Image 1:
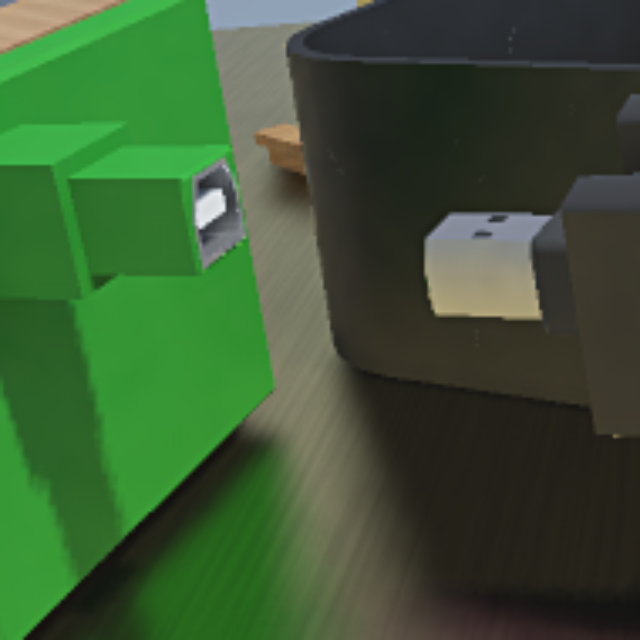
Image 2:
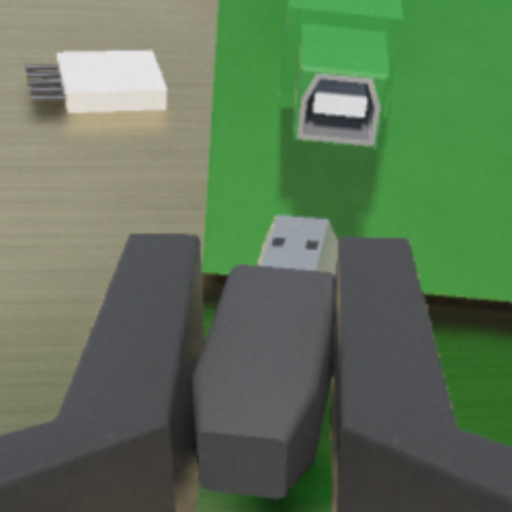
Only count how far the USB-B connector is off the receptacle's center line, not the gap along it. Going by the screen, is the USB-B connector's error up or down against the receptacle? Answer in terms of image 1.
The error is down on the screen.

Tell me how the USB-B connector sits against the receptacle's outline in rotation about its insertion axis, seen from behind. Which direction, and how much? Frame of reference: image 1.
Counterclockwise, 5 degrees

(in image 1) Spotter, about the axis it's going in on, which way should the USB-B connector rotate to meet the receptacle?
Clockwise

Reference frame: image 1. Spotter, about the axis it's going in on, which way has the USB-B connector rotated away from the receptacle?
Counterclockwise

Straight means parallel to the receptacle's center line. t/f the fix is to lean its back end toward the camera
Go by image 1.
false

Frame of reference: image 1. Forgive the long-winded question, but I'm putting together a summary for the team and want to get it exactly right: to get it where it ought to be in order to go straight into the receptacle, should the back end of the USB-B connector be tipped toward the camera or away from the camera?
Away

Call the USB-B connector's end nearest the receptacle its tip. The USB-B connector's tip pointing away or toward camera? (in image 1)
away

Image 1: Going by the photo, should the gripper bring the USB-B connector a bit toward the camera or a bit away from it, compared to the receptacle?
A bit away from the camera, 2.4 mm.

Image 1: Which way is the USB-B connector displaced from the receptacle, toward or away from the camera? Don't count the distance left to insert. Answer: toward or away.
toward
